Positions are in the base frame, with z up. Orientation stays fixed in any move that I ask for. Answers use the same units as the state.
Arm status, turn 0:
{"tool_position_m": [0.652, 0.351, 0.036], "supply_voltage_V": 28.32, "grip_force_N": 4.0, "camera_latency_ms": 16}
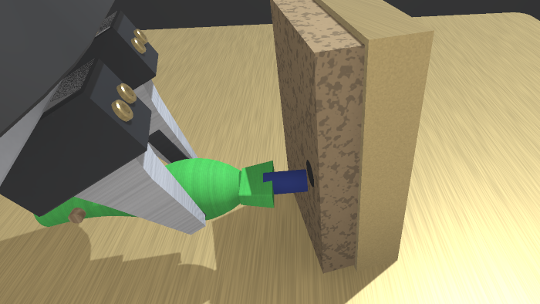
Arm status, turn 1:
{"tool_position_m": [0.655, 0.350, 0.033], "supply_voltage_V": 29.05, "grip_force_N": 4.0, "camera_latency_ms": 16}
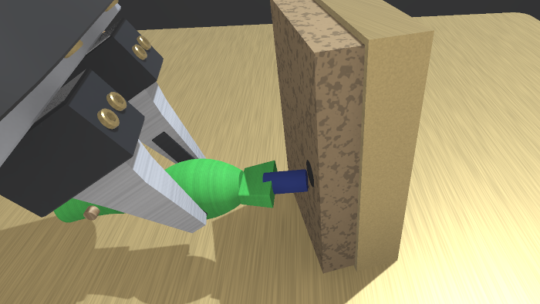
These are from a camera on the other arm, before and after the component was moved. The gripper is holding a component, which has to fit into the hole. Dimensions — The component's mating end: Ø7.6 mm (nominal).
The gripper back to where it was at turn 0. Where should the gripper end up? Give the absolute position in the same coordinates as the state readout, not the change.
[0.652, 0.351, 0.036]

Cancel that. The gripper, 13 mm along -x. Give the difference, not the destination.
[-0.013, 0.000, 0.000]
